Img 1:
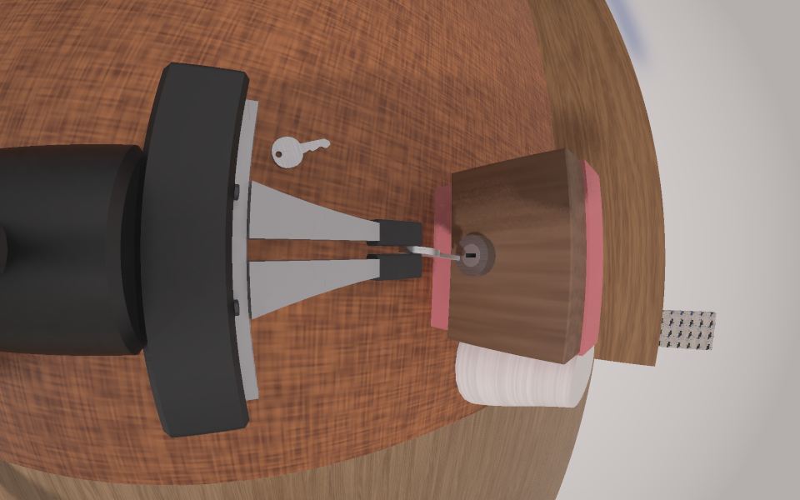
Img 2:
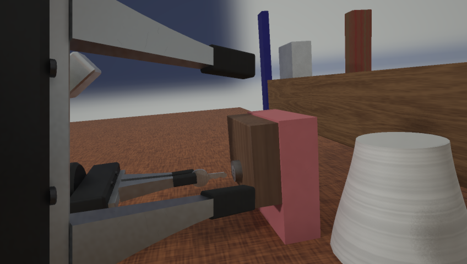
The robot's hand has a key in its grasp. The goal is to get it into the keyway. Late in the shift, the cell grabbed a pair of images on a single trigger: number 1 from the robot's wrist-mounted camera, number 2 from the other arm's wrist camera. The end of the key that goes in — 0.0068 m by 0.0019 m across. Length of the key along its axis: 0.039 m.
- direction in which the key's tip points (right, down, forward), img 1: [0.77, 0.13, 0.63]
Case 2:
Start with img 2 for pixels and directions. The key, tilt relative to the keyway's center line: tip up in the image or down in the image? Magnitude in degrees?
down, 1.5°
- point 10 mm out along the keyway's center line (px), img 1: [459, 254]
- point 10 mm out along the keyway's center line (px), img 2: [224, 172]
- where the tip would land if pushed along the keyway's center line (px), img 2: [233, 173]
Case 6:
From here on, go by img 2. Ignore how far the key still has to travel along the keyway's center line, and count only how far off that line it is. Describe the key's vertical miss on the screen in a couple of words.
Too far down
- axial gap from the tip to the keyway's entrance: 7.9 mm
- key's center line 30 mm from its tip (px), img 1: [418, 251]
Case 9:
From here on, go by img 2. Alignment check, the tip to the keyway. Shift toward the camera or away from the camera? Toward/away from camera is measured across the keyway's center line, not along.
away
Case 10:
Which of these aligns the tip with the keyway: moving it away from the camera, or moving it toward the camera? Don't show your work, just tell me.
away
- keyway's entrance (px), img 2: [233, 171]
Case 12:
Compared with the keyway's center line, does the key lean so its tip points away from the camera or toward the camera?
toward
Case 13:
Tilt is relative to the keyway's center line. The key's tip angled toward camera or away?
toward
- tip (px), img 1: [458, 258]
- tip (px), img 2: [226, 174]
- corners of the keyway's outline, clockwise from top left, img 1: [465, 253], [476, 253], [475, 257], [465, 257]
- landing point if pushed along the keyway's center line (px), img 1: [467, 258]
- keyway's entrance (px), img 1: [470, 255]
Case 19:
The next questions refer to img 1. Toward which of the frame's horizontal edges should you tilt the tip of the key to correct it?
Toward the top edge
